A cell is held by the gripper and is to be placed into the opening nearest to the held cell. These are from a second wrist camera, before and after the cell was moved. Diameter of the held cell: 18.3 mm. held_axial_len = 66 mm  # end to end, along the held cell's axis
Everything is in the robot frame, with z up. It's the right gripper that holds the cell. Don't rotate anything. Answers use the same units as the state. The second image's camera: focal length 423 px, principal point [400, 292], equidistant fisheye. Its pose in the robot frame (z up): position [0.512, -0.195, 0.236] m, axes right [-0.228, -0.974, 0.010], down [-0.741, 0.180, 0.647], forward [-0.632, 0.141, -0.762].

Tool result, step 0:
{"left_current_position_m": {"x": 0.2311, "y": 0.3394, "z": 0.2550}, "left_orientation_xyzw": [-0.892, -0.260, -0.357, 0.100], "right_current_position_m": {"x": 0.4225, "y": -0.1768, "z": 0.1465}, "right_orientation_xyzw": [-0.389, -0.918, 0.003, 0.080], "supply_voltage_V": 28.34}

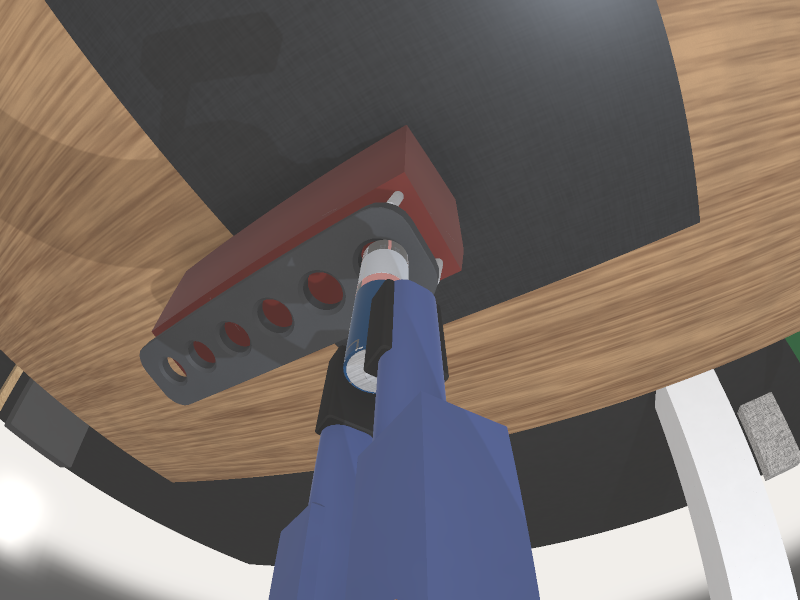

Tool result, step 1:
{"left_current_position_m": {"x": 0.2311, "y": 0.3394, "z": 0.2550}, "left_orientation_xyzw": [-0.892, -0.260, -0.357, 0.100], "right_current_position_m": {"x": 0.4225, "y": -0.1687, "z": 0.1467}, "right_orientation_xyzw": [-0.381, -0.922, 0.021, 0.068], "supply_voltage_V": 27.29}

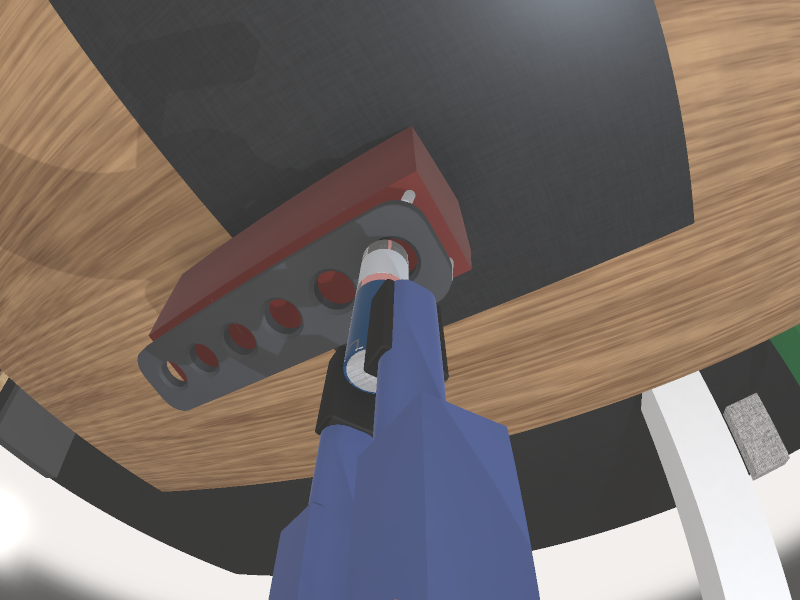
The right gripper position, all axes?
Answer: {"x": 0.4225, "y": -0.1687, "z": 0.1467}

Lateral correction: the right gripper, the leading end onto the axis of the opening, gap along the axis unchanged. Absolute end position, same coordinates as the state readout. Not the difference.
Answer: {"x": 0.4202, "y": -0.1711, "z": 0.1475}

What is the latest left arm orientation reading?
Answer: [-0.892, -0.260, -0.357, 0.100]
